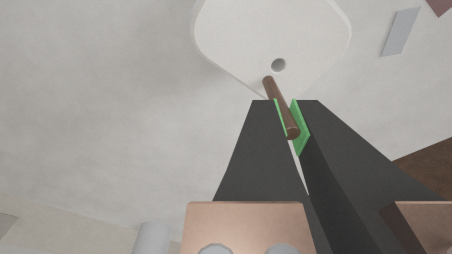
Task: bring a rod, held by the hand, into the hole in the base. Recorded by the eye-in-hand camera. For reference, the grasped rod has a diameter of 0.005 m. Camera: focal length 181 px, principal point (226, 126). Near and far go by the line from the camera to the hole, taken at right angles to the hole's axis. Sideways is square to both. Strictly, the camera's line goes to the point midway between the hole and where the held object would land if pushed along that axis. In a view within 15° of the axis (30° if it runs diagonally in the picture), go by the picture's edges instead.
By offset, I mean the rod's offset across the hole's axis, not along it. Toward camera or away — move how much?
3.7 mm toward the camera.

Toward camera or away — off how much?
3.7 mm away from the camera.

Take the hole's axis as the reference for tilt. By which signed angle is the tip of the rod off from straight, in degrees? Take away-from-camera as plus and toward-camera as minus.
+2°

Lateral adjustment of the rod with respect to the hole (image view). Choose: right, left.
Right

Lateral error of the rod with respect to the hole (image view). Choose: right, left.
Left

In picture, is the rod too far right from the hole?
No
